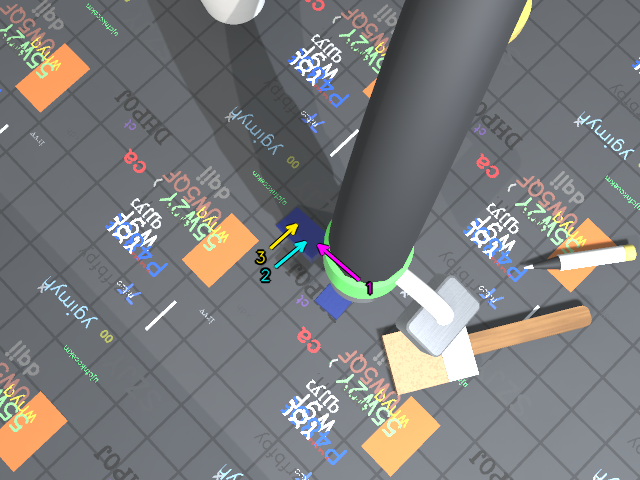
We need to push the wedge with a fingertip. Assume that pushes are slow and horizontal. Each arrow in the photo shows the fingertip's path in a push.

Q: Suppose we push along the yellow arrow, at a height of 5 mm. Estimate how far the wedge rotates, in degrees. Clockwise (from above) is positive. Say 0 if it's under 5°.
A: 49

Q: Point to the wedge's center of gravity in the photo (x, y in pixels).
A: [308, 238]
